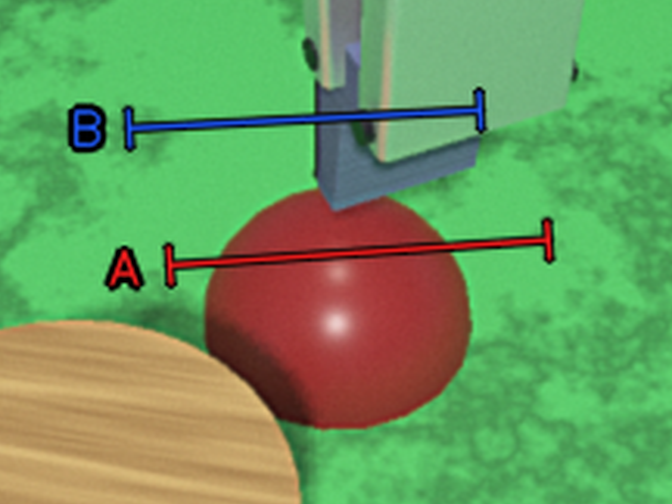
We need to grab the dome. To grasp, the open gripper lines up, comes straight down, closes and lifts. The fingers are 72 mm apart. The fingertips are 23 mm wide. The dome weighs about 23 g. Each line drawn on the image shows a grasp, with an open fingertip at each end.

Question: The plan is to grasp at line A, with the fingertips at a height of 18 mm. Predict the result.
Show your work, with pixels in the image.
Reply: Open fingertips: (169, 265) and (548, 240)
Way in: clear.
The fingers overlap it by 9 mm from their tips.
They meet a corner or a slope.
That's too steep for friction to hold.
Answer: It slips out of the fingers as they lift.
